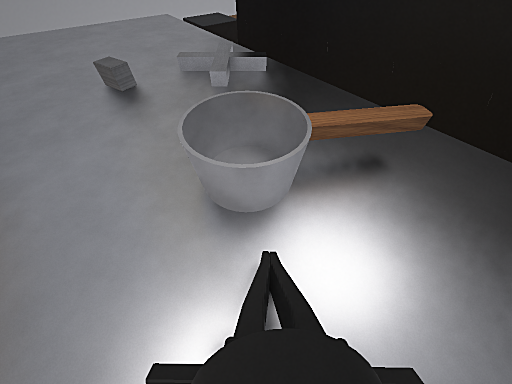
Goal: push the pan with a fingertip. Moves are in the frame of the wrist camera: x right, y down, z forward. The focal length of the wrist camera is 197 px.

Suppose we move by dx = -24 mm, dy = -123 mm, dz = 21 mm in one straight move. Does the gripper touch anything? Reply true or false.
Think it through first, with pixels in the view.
Path of the gripper's tip: (268, 264) to (239, 112)
Height above the table: 8 mm to 68 mm
After 49 mm, a finger hits the pan at (251, 187).
Answer: true

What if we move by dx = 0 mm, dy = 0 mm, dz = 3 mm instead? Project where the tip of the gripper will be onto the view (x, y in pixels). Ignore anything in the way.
(268, 263)
